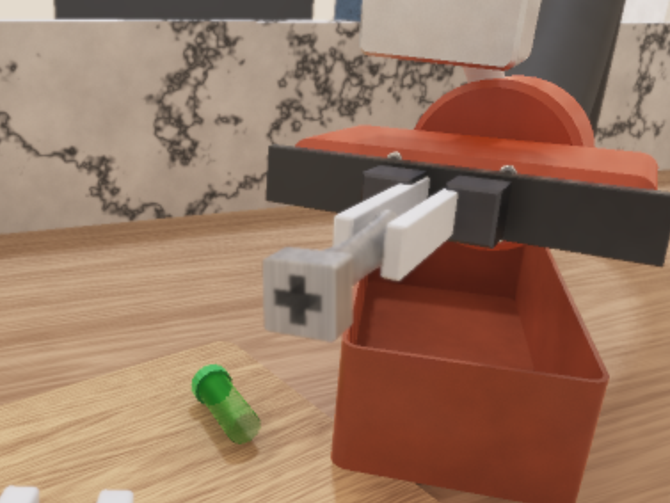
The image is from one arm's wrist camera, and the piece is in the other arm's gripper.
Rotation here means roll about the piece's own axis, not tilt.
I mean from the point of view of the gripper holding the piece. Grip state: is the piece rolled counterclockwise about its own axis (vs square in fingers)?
No
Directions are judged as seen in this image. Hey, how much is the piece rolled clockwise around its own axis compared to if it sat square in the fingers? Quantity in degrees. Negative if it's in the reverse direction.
-5
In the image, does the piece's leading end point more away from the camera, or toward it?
Toward
